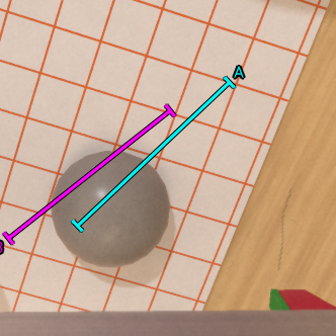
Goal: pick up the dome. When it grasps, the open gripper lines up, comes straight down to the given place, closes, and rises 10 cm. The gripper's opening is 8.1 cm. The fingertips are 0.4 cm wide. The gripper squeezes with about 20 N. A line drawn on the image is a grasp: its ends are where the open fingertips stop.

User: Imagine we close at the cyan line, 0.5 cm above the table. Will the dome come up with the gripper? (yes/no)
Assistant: no
